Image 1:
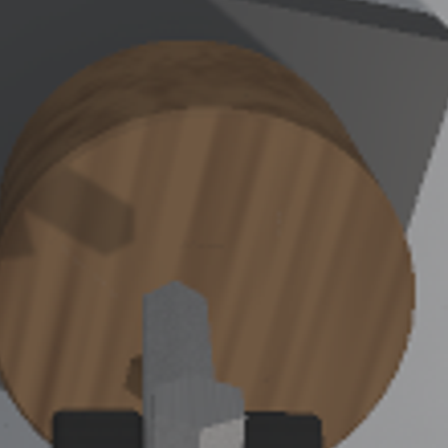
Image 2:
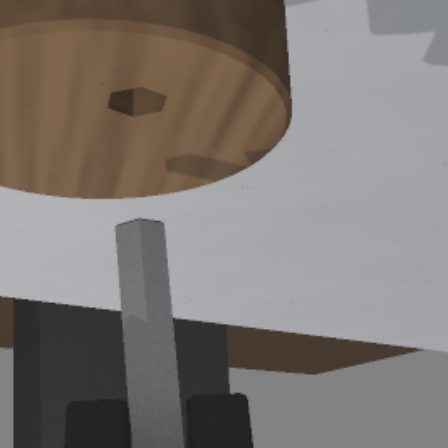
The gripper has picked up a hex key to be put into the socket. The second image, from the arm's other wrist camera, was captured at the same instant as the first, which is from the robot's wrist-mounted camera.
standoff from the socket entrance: 12 mm

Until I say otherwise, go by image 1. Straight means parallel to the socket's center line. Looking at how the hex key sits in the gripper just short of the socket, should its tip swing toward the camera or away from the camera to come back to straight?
Its tip should swing 2° away from the camera.

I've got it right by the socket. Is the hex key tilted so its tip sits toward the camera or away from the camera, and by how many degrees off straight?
Tip toward the camera, 2°
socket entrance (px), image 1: (155, 377)

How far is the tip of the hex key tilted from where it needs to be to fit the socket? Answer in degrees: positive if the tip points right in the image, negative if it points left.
+3°

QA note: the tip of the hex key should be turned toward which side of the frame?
Left
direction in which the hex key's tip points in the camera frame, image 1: [0.04, -0.45, 0.89]
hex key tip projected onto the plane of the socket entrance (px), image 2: (137, 150)

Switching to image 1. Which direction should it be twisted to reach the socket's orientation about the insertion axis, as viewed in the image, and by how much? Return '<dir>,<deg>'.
clockwise,10

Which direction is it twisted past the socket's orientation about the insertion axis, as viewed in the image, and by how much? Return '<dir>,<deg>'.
counterclockwise,10
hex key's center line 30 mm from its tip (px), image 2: (156, 422)

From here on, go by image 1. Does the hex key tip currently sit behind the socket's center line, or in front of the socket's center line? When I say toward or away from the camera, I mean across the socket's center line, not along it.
in front

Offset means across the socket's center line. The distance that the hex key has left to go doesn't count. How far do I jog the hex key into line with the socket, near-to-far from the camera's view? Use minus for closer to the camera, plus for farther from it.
+16 mm
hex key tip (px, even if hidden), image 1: (173, 310)
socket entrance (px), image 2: (137, 102)
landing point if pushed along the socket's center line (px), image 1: (166, 267)
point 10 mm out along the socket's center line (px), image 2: (139, 170)

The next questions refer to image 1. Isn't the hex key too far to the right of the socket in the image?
Yes

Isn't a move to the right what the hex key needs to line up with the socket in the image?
No
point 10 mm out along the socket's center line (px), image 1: (160, 416)
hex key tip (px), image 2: (139, 227)

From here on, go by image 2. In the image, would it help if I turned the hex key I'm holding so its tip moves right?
Yes

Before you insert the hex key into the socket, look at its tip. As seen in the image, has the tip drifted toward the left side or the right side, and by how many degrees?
The left side, 3 degrees
